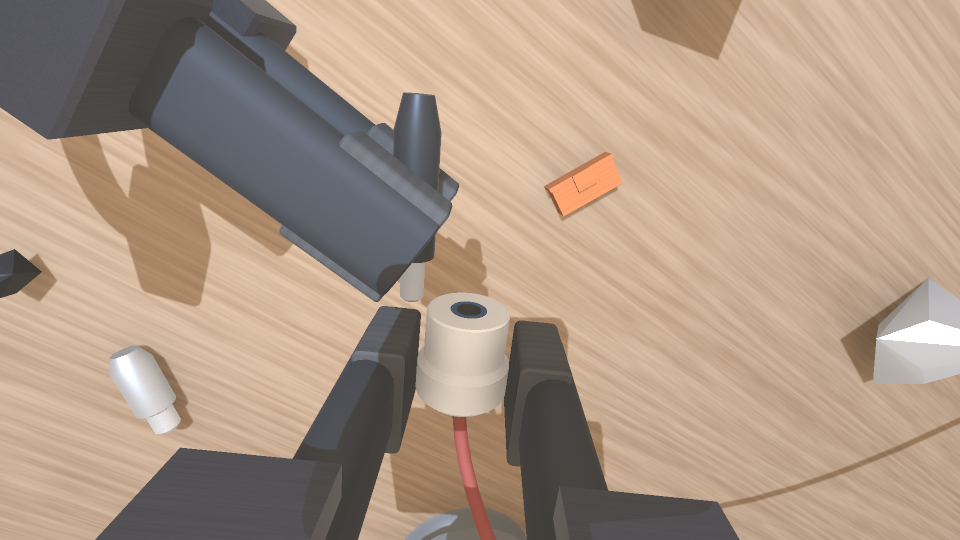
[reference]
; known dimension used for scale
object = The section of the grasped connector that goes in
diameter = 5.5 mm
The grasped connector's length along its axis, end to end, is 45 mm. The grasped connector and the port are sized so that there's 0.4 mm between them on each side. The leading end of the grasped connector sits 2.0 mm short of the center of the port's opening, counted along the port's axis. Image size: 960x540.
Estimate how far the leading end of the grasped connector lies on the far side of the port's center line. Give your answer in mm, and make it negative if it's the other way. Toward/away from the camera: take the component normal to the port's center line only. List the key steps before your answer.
Leading end at (411, 298), port at (468, 309)
Gap along the axis ≈ 2.0 mm
Pushed straight in, it lands at (411, 305)
Its miss has a component of 0.4 px towards the camera
Scale that way ≈ 1.9 px/mm
Offset = 0.4 / 1.9 = 0.2 mm
Final answer: -0.2
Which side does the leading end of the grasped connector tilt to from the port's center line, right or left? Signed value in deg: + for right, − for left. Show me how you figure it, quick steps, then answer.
Leading end at (411, 298)
30 mm back along its center line: (416, 171)
If it were straight, that would be at (418, 170)
The difference has a component of 2.1 px left
At about 4.78 px/mm, that's 2.1 / 4.78 = 0.4 mm
Its back end leans asin(0.4 / 30) = 1° that way, so its leading end points right
Final answer: +1
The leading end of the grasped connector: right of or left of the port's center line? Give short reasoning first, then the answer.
Leading end at (411, 298), port at (468, 309)
Gap along the axis ≈ 2.0 mm
Pushed straight in, it lands at (411, 305)
Its miss has a component of 57.9 px left
Scale that way ≈ 4.2 px/mm
Offset = 57.9 / 4.2 = 13.8 mm
Final answer: left
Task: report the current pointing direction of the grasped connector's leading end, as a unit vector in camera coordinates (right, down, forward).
[-0.09, 0.92, 0.39]
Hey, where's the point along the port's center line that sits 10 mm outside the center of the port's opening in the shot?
(473, 271)
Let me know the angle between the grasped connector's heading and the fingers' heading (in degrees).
56°
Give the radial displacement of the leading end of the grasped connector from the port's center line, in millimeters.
13.8 mm
